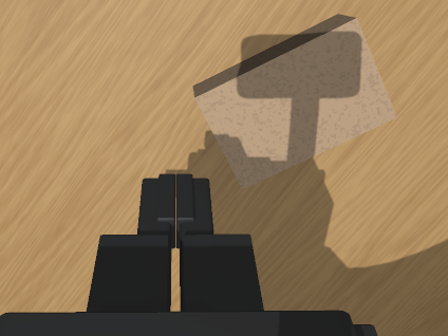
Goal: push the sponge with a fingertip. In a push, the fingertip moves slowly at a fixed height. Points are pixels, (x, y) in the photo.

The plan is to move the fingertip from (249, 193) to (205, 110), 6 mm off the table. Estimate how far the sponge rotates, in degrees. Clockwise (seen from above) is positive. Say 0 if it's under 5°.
38
